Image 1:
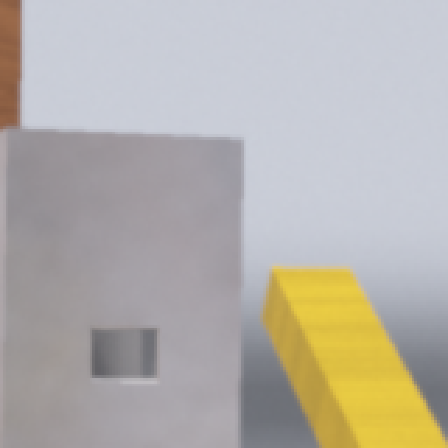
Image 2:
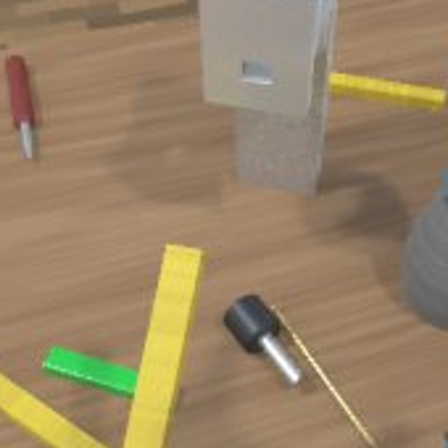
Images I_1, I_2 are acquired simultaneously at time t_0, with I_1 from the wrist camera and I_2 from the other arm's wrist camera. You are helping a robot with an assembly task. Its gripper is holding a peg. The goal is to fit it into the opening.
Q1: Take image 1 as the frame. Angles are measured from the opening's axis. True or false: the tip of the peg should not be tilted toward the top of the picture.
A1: True
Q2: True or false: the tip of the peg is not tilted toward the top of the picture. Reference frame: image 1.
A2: False
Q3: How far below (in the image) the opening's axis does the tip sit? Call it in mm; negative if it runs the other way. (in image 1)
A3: -5.5
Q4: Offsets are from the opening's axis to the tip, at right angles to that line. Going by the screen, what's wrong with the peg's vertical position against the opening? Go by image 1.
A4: It's high
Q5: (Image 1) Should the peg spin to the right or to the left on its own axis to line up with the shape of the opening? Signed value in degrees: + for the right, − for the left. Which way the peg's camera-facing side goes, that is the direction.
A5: 1
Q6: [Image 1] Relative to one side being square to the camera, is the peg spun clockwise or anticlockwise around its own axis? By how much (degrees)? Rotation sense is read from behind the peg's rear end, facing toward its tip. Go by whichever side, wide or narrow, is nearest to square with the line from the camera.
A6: 33° clockwise
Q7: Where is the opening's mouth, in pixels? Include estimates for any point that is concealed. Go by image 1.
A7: [125, 354]
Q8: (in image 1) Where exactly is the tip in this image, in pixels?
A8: [305, 293]
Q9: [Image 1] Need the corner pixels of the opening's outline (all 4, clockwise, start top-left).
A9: [93, 328], [158, 329], [157, 379], [92, 378]
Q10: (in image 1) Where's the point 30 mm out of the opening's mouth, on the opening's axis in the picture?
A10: [191, 353]
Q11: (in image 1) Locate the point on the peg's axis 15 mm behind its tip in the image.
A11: [351, 382]
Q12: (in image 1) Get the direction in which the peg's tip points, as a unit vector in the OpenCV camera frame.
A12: [-0.22, -0.55, 0.80]
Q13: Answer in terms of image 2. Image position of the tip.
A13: [187, 248]
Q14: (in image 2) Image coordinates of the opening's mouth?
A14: [256, 72]
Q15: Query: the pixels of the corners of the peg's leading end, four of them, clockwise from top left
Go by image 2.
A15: [166, 244], [201, 250], [207, 252], [173, 246]
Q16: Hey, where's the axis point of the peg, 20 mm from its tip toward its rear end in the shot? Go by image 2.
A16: [167, 341]
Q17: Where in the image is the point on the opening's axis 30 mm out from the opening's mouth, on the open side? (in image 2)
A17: [230, 145]
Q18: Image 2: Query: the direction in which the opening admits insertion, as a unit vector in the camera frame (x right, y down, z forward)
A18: [0.16, -0.70, 0.70]
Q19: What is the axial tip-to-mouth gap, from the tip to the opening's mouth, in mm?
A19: 68.0
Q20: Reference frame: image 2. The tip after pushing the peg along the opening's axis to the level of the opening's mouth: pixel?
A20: [256, 57]
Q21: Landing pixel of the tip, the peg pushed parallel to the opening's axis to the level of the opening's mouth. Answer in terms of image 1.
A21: [127, 310]
